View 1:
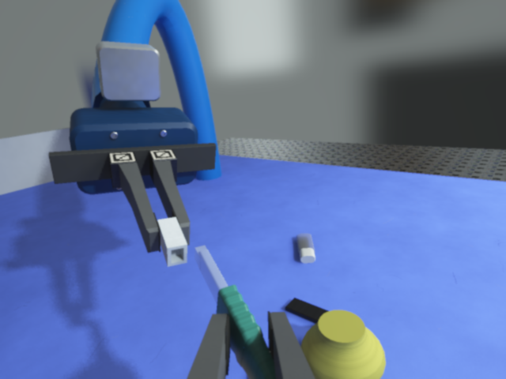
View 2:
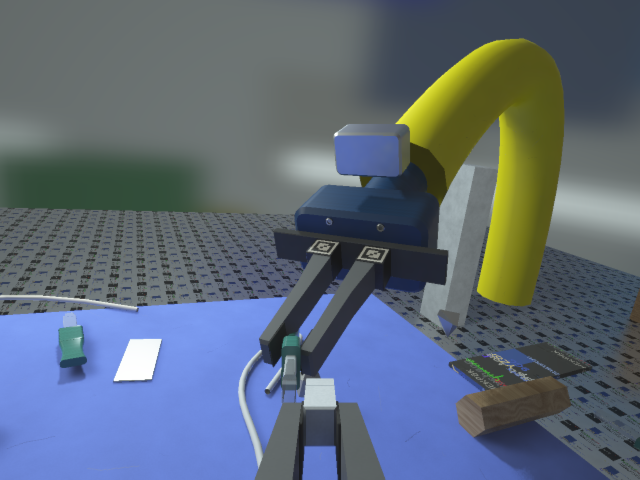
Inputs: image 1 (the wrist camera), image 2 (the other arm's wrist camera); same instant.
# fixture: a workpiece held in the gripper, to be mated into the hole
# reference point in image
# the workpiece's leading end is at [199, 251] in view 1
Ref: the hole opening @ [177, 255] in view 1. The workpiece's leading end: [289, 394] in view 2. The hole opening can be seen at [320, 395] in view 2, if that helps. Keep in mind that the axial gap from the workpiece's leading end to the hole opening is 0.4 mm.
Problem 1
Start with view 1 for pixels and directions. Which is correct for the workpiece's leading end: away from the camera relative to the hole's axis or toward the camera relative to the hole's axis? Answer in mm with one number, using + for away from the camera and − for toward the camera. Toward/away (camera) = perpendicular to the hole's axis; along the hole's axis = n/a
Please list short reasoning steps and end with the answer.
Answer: View 1: leading end at [199, 251], hole at [177, 255]
View 2: leading end at [289, 394], hole at [320, 395]
Let g be the gap along the axis, d the offset away from view 1's camera, and s the offset to the right in view 1
s ≈ 10.2 mm
In view 1 it looks 2.2 mm out along the axis: 0.68 g + 0.73 d - 0.03 s = 2.2
In view 2 it looks 0.2 mm out along the axis: 0.36 g - 0.89 d + 0.28 s = 0.2
Solving: g = 0.3 mm, d = 3.1 mm
=> 3.1
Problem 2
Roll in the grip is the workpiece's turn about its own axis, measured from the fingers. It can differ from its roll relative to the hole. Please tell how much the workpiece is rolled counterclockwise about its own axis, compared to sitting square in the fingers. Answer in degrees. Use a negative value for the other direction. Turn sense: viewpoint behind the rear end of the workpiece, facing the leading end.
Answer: -8
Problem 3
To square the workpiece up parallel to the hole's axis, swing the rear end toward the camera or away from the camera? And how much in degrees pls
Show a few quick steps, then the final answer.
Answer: If it were straight, the workpiece would be seen about 44° from end-on
It's seen about 47° from end-on
Its rear end leans 47 - 44 = 3° away from the camera, so its leading end points toward the camera
=> Toward, 3°
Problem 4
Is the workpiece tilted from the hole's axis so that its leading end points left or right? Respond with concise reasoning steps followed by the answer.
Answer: Leading end at [199, 251]
50 mm back along its center line: [244, 337]
If it were straight, that would be at [239, 337]
The difference has a component of 5.5 px right
At about 2.75 px/mm, that's 5.5 / 2.75 = 2.0 mm
Its rear end leans asin(2.0 / 50) = 2° that way, so its leading end points left
=> Left
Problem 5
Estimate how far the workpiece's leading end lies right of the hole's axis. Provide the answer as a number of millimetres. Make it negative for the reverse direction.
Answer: 10.2
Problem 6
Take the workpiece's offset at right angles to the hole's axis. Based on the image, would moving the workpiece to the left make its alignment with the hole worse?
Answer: No
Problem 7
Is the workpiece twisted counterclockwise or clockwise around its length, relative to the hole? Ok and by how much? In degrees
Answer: Counterclockwise, 1°
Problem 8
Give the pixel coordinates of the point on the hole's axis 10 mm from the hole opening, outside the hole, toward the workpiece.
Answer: [182, 269]
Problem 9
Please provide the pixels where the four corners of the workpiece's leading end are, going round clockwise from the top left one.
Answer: [194, 247], [204, 244], [204, 255], [194, 258]
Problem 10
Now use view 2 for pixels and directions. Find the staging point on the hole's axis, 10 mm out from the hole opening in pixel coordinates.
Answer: [320, 384]
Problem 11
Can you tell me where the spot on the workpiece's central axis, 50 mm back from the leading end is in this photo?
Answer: [291, 357]
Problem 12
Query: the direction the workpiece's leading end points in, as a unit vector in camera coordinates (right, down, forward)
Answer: [0.05, -0.03, -1.00]
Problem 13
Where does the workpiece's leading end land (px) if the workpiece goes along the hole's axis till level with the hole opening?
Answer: [288, 395]
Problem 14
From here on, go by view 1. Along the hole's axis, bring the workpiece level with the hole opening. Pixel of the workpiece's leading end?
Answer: [199, 251]
